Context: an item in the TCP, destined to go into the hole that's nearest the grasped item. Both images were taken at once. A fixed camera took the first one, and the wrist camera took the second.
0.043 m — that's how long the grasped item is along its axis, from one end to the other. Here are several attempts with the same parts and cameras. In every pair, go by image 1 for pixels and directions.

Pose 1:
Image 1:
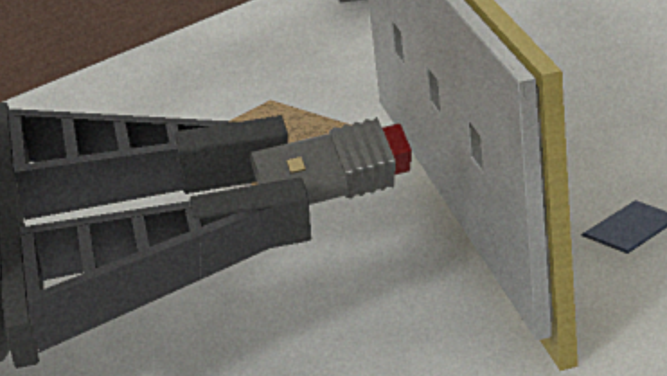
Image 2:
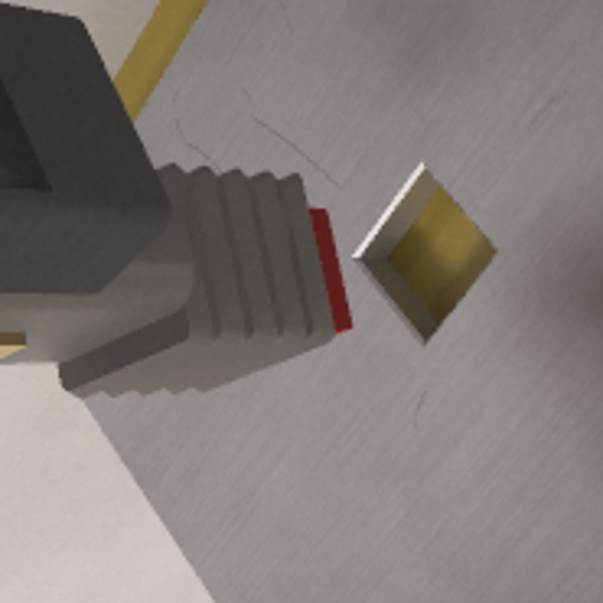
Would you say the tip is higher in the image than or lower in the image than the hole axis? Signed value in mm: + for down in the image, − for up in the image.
-4.1

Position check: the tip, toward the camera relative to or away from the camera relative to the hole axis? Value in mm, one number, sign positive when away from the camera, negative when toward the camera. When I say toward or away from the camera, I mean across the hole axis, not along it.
-2.3

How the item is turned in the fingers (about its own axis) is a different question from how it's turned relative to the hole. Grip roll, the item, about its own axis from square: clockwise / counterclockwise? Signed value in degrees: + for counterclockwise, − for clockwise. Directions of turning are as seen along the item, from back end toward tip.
-17

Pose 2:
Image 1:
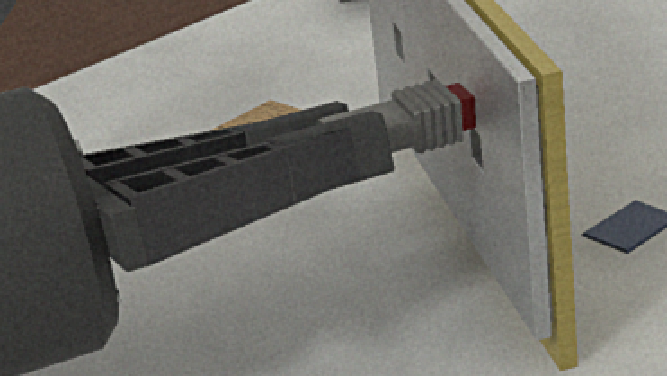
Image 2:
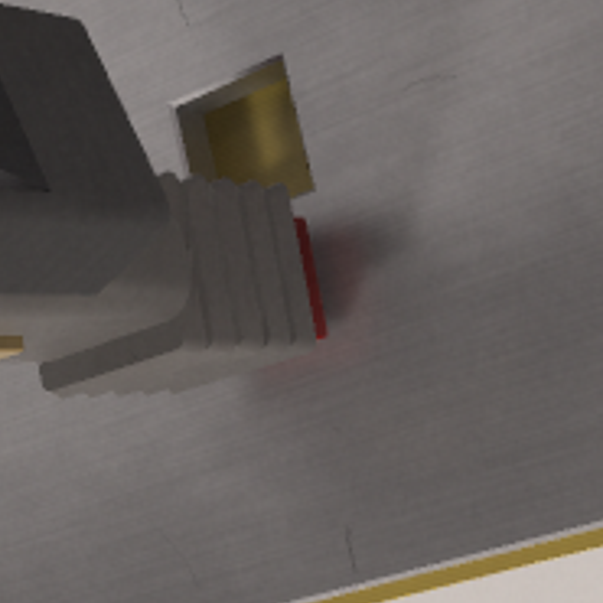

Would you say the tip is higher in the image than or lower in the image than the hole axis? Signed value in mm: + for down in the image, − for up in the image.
-12.6

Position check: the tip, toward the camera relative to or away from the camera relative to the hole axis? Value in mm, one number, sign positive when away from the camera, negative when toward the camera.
-5.7

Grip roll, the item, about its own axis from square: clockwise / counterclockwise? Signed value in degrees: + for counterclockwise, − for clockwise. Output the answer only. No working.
-19

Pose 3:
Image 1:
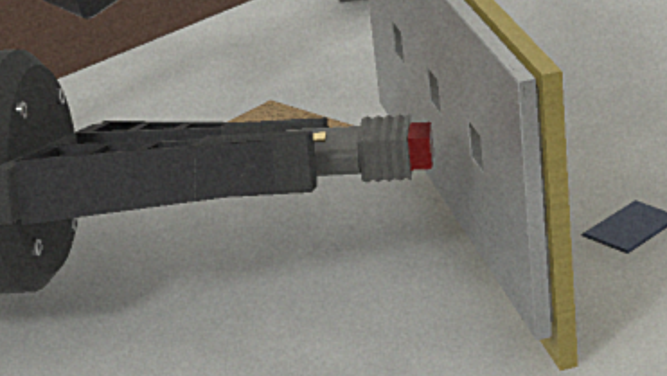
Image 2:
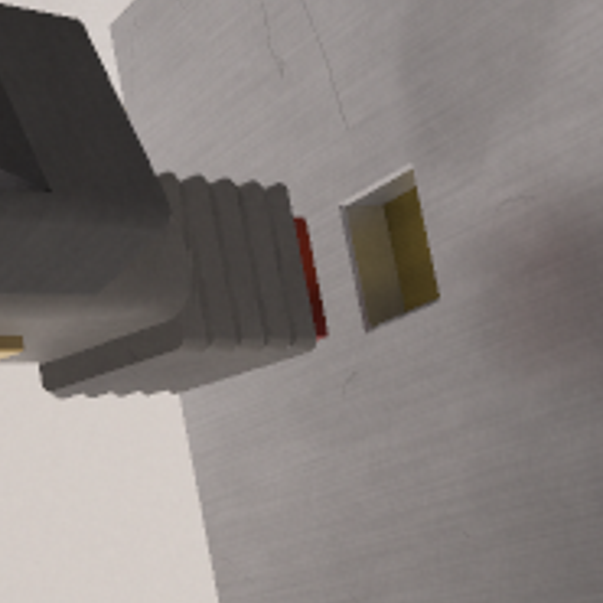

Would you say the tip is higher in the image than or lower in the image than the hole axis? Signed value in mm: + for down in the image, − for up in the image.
-3.0

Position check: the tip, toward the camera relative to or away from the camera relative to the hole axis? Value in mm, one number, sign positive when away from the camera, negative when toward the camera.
-0.9

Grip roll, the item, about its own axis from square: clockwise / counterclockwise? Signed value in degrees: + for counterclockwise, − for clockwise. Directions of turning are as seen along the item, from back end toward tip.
-19

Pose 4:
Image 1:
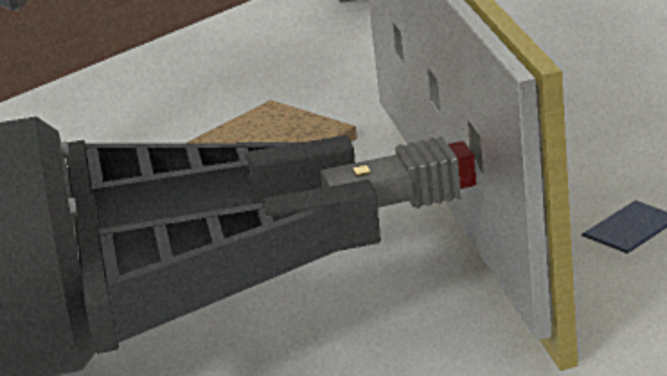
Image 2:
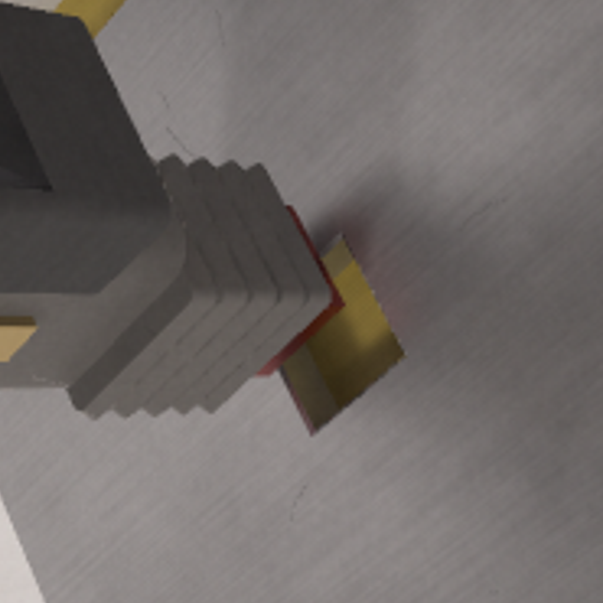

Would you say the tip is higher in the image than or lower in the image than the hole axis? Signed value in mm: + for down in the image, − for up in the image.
4.4

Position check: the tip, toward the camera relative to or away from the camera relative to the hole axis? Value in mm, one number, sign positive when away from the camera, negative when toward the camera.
1.9

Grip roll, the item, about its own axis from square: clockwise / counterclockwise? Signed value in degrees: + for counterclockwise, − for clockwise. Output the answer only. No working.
2

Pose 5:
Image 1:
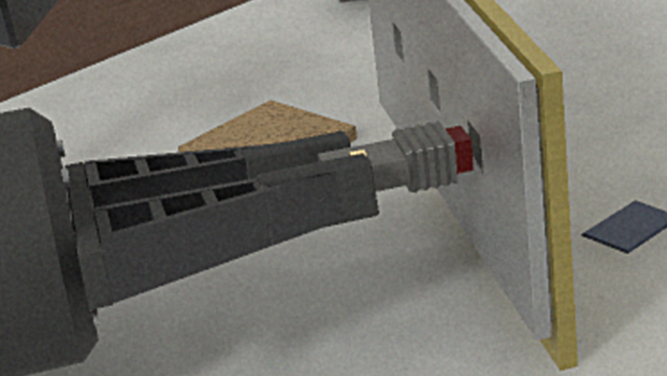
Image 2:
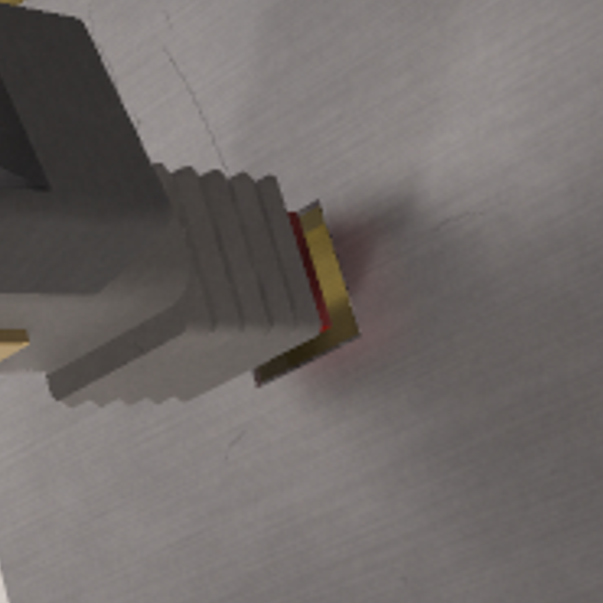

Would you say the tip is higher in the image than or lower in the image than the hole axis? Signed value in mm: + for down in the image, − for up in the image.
-0.2

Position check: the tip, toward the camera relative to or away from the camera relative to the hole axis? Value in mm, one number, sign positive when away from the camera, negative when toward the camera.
0.4

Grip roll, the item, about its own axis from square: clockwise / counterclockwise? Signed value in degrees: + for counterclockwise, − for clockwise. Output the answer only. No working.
-11
